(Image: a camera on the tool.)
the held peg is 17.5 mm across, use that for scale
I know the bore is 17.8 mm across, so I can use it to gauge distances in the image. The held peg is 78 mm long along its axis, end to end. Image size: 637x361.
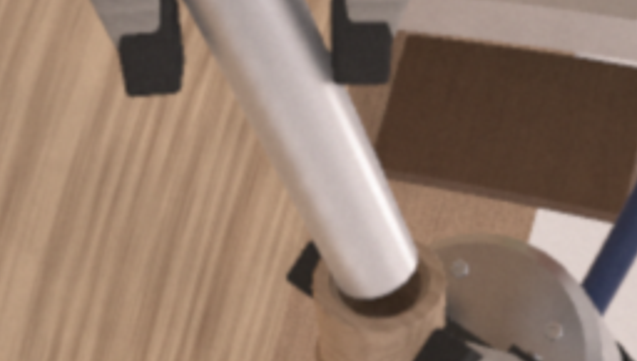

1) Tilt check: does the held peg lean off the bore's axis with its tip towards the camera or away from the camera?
Towards
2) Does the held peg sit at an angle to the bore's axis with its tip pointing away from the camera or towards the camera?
Towards
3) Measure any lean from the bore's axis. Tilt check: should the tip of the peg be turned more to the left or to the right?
left
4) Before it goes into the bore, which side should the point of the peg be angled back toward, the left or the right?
It should be angled back toward the left.
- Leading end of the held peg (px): (379, 271)
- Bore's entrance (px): (379, 279)
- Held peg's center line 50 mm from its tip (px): (282, 74)
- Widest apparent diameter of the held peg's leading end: 65 px
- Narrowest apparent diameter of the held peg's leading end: 43 px
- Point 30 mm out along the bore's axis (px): (375, 171)
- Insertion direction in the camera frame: [0.01, 0.57, 0.82]
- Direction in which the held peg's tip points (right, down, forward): [0.32, 0.59, 0.74]
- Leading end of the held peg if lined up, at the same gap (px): (379, 272)
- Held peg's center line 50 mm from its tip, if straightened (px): (373, 71)
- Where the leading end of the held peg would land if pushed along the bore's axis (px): (379, 279)
